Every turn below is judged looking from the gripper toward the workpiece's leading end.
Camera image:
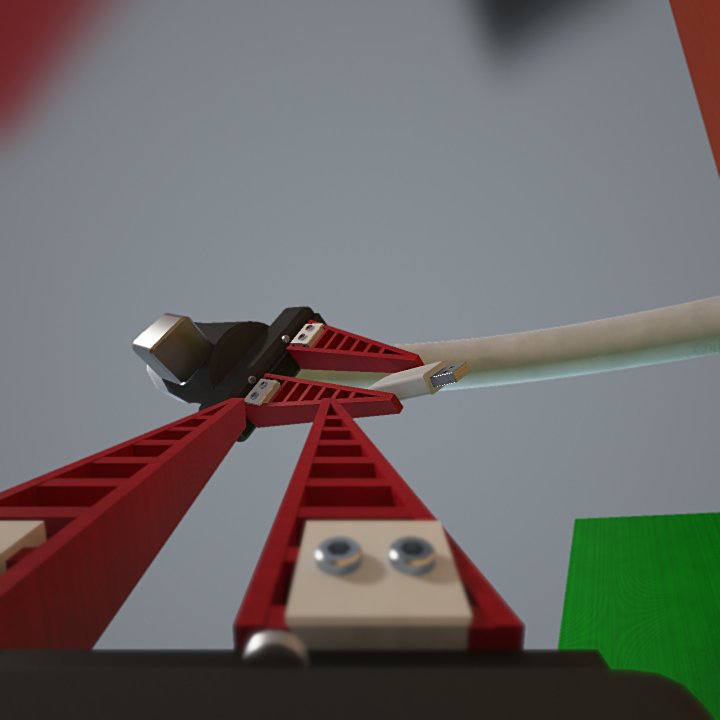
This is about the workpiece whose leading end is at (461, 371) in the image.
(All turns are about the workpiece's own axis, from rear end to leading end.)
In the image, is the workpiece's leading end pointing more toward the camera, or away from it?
toward

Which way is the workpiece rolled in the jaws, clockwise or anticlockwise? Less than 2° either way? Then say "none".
anticlockwise
